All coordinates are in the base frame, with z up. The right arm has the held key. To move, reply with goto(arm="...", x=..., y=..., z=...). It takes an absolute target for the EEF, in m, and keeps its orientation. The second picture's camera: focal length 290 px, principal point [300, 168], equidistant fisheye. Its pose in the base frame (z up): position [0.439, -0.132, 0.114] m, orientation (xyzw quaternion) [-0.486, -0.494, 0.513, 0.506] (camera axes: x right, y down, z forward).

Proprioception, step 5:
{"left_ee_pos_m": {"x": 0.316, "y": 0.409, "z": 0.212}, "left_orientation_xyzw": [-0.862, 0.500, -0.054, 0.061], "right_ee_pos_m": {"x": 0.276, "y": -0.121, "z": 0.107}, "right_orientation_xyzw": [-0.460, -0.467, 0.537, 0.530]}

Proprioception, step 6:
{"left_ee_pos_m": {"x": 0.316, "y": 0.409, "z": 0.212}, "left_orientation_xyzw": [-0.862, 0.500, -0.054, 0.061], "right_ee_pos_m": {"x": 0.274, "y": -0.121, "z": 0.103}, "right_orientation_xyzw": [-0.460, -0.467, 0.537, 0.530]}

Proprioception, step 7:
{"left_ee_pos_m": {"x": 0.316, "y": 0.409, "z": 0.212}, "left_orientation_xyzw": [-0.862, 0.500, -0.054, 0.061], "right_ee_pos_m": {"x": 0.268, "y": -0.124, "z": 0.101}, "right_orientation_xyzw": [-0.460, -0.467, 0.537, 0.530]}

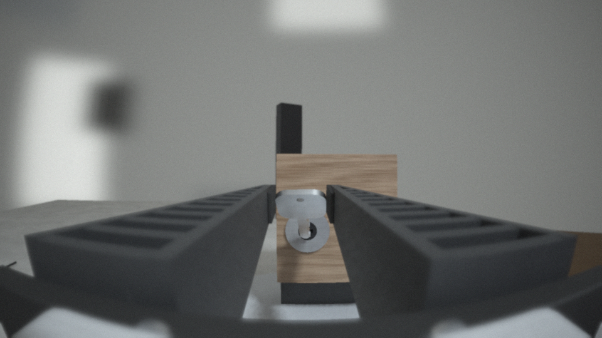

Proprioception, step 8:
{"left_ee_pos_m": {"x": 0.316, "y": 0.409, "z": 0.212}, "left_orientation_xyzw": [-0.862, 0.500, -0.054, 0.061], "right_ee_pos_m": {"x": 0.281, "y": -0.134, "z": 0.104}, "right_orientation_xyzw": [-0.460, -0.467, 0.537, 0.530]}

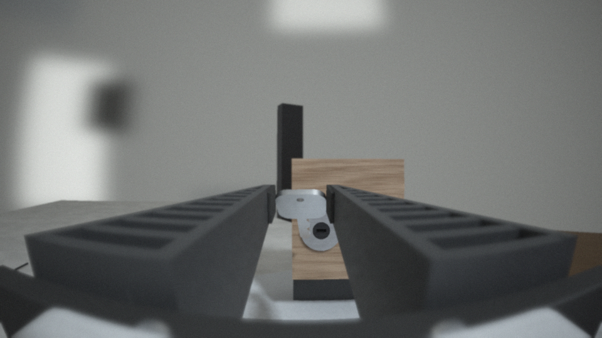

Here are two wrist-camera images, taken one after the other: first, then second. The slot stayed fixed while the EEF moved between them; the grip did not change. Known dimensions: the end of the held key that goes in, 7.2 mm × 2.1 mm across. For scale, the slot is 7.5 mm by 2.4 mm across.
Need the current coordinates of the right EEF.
{"x": 0.281, "y": -0.134, "z": 0.104}
